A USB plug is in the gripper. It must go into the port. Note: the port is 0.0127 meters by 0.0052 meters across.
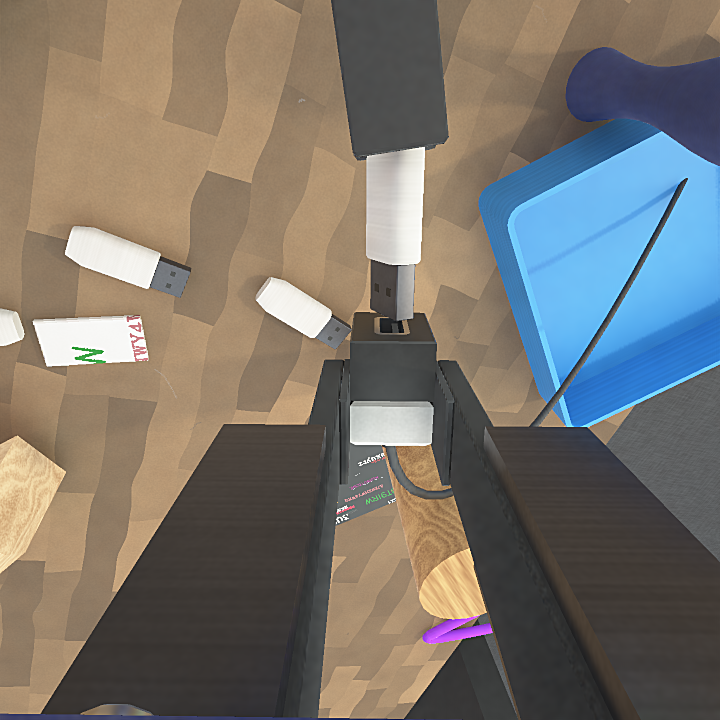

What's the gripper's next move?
Turn the USB plug 27.6 deg clockwise, as seen from its rear end. Then guide it straight in.
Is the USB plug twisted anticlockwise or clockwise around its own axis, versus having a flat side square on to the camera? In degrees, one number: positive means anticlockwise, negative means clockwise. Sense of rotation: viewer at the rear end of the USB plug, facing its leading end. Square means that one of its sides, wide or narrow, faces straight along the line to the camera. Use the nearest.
29.8
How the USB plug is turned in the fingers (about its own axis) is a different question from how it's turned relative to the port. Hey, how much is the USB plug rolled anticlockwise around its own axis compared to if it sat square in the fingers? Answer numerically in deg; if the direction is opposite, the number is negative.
27.6
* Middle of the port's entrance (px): [391, 325]
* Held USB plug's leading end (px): [390, 314]
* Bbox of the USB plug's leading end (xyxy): [369, 307, 413, 321]
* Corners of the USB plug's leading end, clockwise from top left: [369, 309], [386, 307], [413, 319], [395, 321]
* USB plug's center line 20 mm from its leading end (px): [393, 221]
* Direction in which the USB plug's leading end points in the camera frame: [0.00, 0.94, 0.33]
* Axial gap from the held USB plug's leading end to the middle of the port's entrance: 2 mm
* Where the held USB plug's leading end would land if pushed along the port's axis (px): [390, 325]
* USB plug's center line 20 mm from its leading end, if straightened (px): [393, 221]
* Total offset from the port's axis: 0 mm
